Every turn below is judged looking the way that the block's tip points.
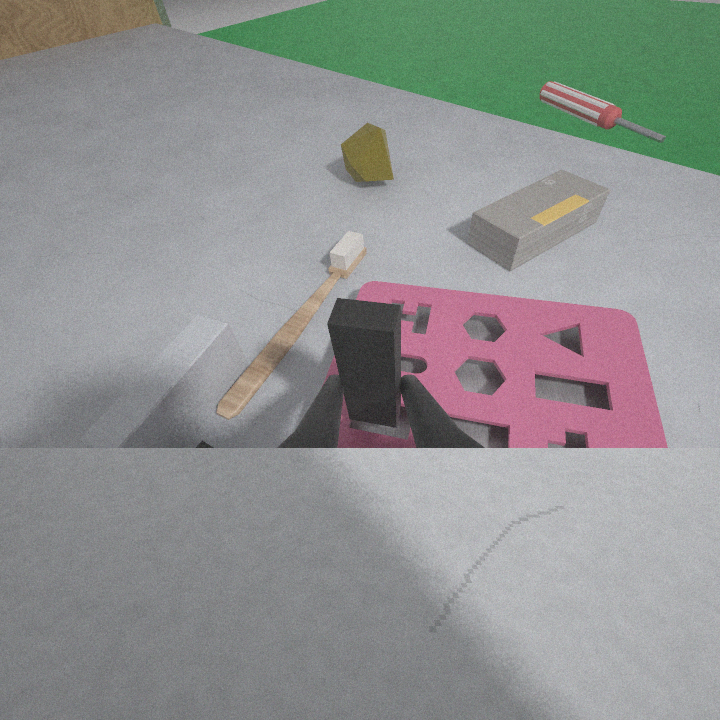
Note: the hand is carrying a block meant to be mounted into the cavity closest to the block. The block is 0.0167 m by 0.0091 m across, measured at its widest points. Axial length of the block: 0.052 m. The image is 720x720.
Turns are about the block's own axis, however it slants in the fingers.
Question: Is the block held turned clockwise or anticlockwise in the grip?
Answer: clockwise
